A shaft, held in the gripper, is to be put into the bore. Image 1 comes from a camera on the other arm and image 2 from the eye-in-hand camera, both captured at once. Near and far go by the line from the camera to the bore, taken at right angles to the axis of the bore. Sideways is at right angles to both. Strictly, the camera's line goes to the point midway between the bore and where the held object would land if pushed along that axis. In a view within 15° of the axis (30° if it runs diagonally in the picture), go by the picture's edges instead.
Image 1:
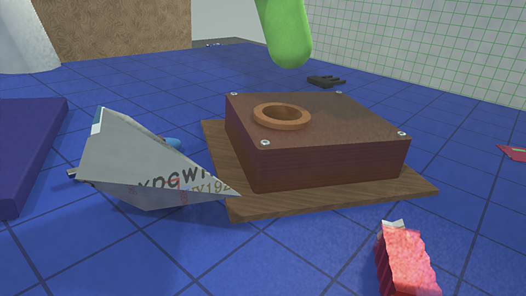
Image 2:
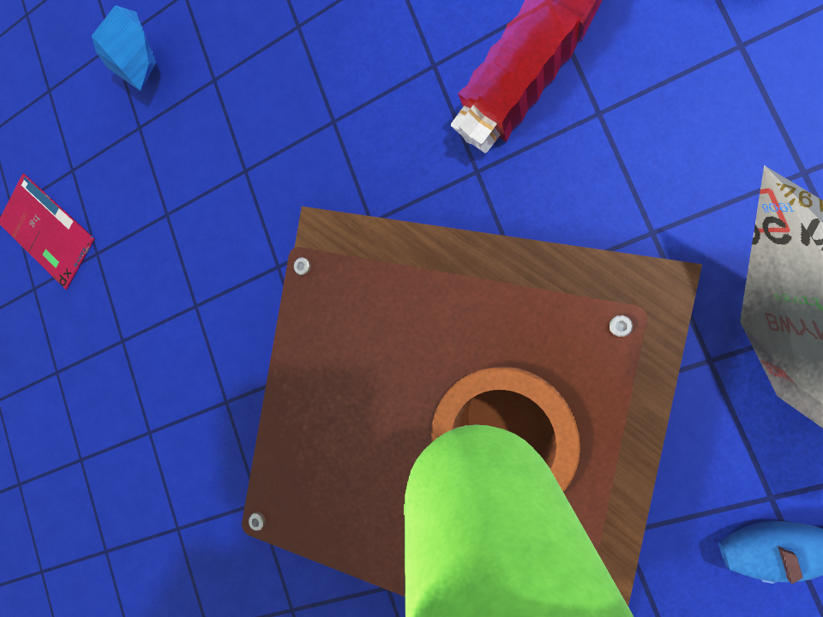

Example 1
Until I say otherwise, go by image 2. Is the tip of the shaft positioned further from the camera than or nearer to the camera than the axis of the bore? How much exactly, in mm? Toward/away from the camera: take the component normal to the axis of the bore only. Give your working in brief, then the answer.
Image 2: tip at (470, 462), bore at (502, 441)
Image 1: tip at (295, 67), bore at (282, 112)
Let g be the gap along the axis, d the offset away from image 2's camera, and s the offset to the right in image 2
s ≈ -4.3 mm
In image 2 it looks 6.0 mm out along the axis: 0.28 g + 0.96 d + 0.06 s = 6.0
In image 1 it looks 26.9 mm out along the axis: 0.93 g + 0.36 d - 0.07 s = 26.9
Solving: g = 29.4 mm, d = -2.1 mm
Answer: 2.1 mm nearer

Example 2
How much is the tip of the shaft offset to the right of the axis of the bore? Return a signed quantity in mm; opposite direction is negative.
-4.3

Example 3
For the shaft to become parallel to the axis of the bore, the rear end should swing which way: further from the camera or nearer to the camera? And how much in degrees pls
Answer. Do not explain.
6° nearer

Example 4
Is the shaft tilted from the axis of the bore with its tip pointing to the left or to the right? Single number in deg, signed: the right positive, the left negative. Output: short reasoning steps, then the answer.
Tip at (470, 462)
30 mm back along its center line: (504, 591)
If it were straight, that would be at (431, 535)
The difference has a component of 91.0 px to the right
At about 8.35 px/mm, that's 91.0 / 8.35 = 10.9 mm
Its rear end leans asin(10.9 / 30) = 21° that way, so its tip points to the left
Answer: -21

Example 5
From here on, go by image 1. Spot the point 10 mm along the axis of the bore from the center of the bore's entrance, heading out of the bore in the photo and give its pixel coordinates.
(284, 97)

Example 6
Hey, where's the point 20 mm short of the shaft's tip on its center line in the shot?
(286, 32)

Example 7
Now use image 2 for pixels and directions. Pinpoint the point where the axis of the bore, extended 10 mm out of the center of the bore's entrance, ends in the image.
(497, 453)

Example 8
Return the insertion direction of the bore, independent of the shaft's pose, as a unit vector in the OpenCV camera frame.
[0.29, 0.01, 0.96]

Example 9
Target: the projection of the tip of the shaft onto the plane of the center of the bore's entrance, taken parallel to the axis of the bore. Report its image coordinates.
(489, 426)

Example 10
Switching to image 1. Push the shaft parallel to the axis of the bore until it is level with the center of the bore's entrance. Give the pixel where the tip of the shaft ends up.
(289, 113)
